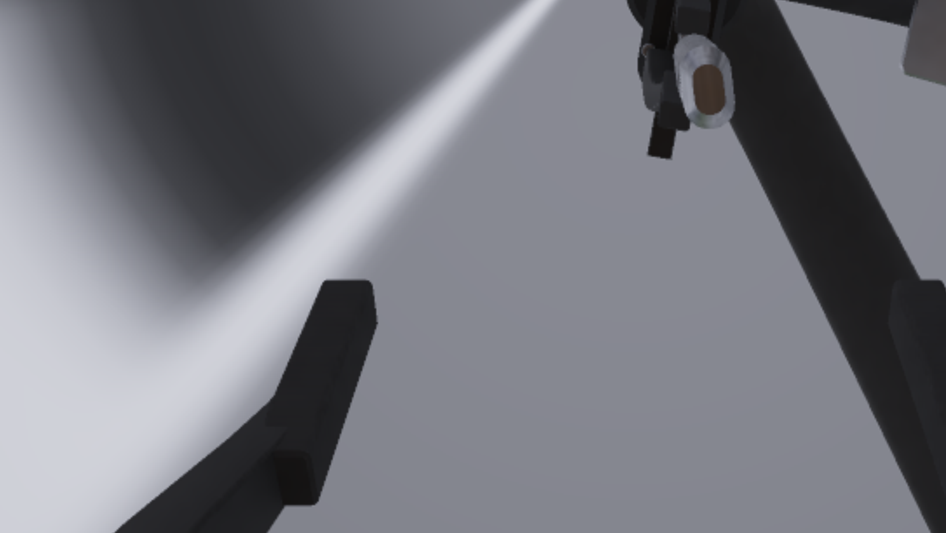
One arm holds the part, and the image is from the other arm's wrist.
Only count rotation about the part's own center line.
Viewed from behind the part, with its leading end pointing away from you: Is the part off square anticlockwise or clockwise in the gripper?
Clockwise

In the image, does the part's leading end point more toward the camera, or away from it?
Toward
